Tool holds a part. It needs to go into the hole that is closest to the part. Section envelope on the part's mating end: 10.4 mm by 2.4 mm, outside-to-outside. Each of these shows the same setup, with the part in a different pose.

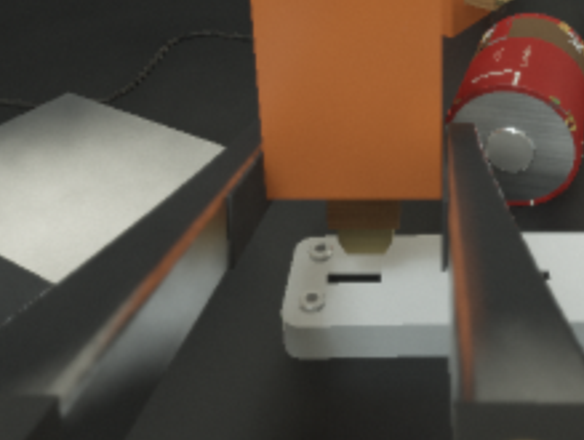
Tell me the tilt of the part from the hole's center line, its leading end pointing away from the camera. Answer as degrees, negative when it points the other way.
-6

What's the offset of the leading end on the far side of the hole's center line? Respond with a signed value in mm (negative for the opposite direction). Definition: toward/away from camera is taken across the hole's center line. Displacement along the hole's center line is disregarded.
-2.1
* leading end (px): (366, 251)

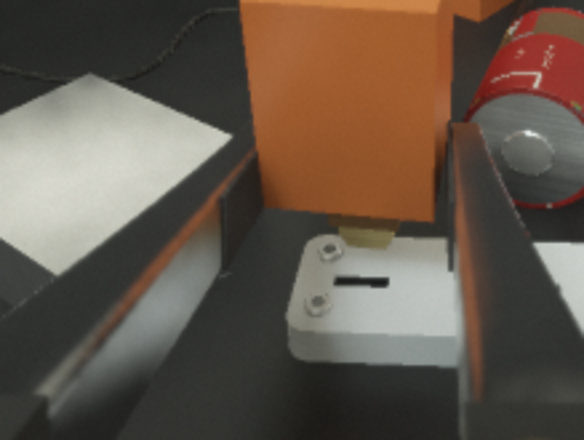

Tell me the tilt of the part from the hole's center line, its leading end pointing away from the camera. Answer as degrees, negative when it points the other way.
0

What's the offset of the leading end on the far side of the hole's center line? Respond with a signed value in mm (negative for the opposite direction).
3.1
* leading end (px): (367, 245)

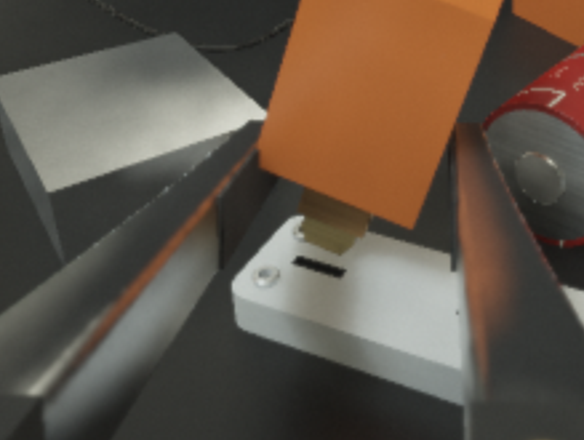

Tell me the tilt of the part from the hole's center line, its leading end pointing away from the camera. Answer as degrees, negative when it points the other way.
-1

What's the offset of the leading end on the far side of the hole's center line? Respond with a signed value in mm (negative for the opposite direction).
2.1
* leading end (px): (323, 246)
